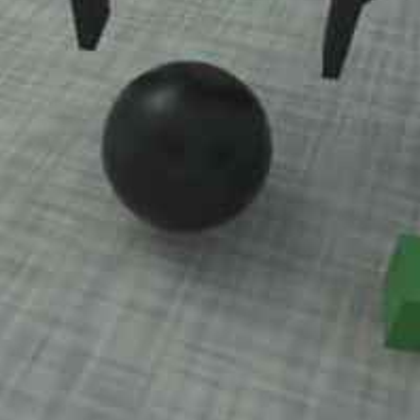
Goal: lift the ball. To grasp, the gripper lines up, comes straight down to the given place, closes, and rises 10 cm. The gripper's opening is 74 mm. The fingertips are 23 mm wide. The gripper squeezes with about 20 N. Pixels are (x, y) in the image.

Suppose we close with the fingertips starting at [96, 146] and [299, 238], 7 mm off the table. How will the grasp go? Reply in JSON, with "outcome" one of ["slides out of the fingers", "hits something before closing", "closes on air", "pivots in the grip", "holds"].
{"outcome": "holds"}
